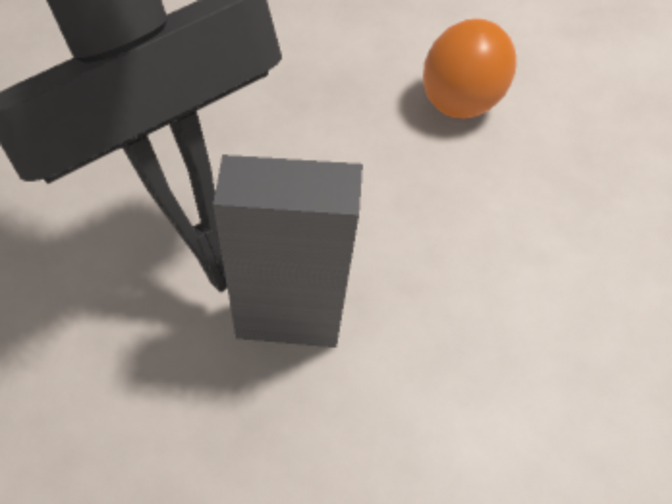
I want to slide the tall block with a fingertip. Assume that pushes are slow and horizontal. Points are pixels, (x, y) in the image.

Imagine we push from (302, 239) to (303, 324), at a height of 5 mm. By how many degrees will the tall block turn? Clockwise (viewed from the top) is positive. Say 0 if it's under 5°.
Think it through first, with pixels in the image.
In the image, it goes mostly down.
The center of mass is at (288, 266). Projected to the push's height, it's at (288, 320).
The push's line passes right of the center of mass.
Pushing down, right of the center of mass, turns it clockwise.
Answer: 33
